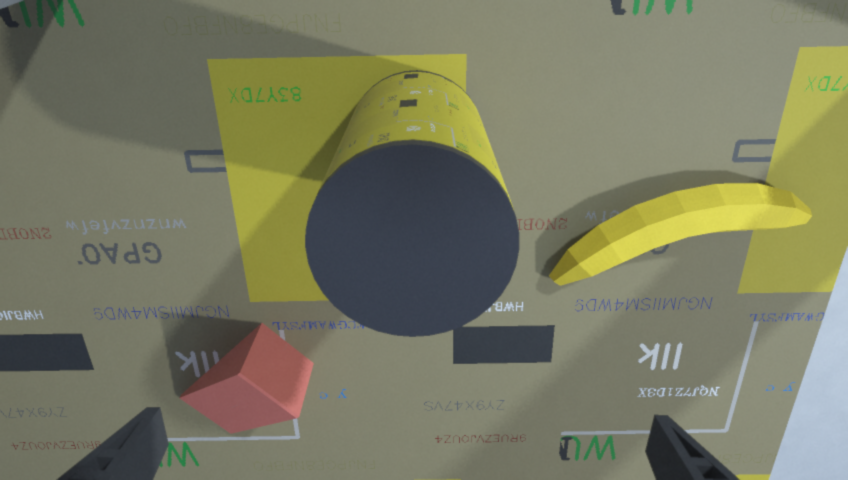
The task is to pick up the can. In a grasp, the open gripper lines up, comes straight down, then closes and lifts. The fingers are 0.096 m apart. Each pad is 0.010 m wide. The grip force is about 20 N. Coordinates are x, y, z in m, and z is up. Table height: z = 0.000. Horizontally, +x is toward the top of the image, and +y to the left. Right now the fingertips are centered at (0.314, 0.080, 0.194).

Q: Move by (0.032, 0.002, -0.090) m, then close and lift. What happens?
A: It slips out as the fingers close.

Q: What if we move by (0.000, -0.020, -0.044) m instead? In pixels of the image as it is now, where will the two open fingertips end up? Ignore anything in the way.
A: (307, 306) and (668, 312)
